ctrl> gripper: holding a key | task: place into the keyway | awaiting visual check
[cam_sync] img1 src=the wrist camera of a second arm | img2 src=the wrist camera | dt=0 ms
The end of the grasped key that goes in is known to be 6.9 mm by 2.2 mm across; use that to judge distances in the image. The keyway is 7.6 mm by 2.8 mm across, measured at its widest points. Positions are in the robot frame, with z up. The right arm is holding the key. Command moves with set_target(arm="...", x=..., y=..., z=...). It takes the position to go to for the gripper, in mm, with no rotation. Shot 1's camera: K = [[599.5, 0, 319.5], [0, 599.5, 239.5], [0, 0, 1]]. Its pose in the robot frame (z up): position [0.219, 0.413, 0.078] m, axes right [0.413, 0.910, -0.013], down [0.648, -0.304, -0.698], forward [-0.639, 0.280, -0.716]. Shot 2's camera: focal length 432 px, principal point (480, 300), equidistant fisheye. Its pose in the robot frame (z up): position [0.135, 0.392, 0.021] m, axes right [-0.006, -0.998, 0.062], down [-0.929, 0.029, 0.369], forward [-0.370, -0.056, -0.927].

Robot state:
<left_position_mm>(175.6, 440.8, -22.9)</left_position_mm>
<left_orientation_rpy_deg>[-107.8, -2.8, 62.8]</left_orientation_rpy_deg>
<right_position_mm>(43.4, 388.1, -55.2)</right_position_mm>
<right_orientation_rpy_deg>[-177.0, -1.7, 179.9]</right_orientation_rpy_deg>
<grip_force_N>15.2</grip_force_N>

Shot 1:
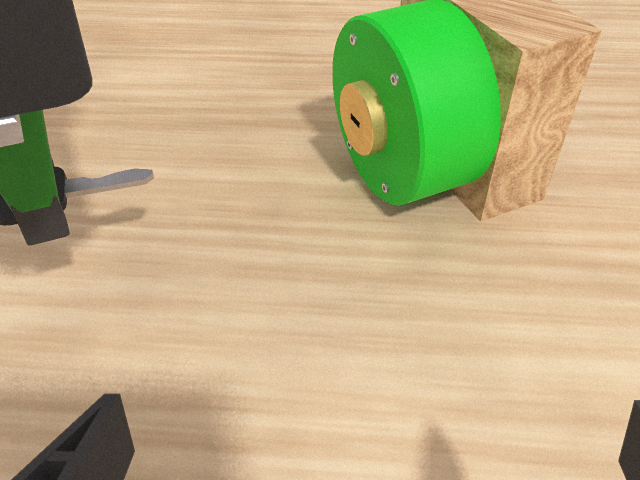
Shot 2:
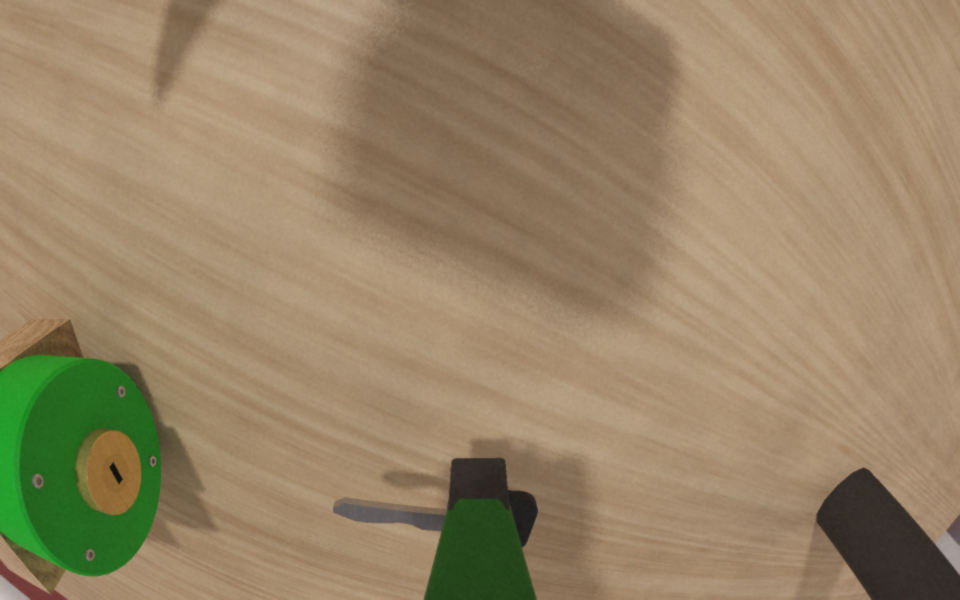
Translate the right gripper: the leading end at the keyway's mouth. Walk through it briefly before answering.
Now at (43.4, 388.1, -55.2)
Move by (0.1, 77.3, -1.1)
x: 43.4 + 0.1 = 43.5
y: 388.1 + 77.3 = 465.4
z: -55.2 - 1.1 = -56.3
=> set_target(arm="right", x=43.5, y=465.4, z=-56.3)

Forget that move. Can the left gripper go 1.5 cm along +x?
set_target(arm="left", x=190.6, y=440.8, z=-22.9)
